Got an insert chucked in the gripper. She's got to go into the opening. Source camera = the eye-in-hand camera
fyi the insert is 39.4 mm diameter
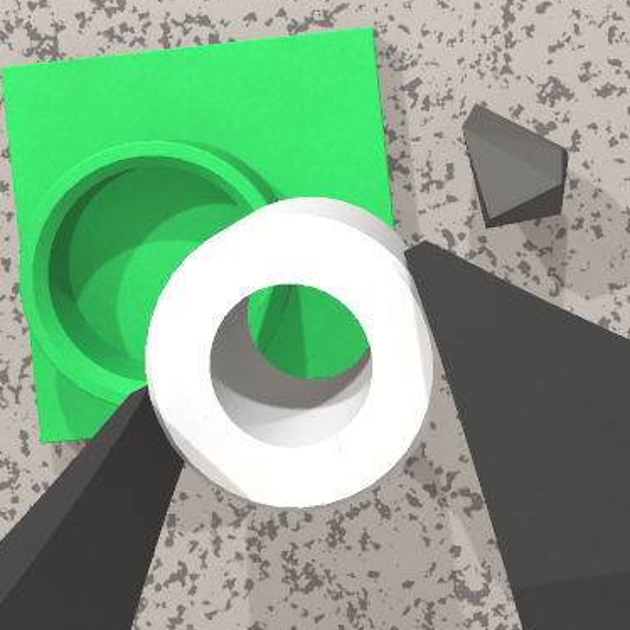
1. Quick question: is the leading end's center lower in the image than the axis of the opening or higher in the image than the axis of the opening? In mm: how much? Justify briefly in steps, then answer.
Leading end at (311, 315), opening at (152, 276)
Gap along the axis ≈ 10.3 mm
Pushed straight in, it lands at (314, 300)
Its miss has a component of 23.8 px toward the bottom of the picture
Scale that way ≈ 5.54 px/mm
Offset = 23.8 / 5.54 = 4.3 mm
Answer: 4.3 mm lower

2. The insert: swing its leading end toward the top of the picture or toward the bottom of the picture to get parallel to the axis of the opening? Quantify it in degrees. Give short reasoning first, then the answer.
Leading end at (311, 315)
20 mm back along its center line: (296, 350)
If it were straight, that would be at (303, 351)
The difference has a component of 0.8 px toward the top of the picture
At about 7.17 px/mm, that's 0.8 / 7.17 = 0.1 mm
Its tail end leans asin(0.1 / 20) = 0° that way
Answer: 0°

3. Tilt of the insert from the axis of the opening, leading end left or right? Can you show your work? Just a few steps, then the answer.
Leading end at (311, 315)
20 mm back along its center line: (296, 350)
If it were straight, that would be at (303, 351)
The difference has a component of 7.1 px left
At about 7.17 px/mm, that's 7.1 / 7.17 = 1.0 mm
Its tail end leans asin(1.0 / 20) = 3° that way, so its leading end points right
Answer: right

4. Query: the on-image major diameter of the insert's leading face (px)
237

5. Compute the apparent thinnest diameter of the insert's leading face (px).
232

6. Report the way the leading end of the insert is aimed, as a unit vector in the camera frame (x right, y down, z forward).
[0.06, 0.00, 1.00]

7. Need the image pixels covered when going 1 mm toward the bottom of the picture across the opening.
5.5
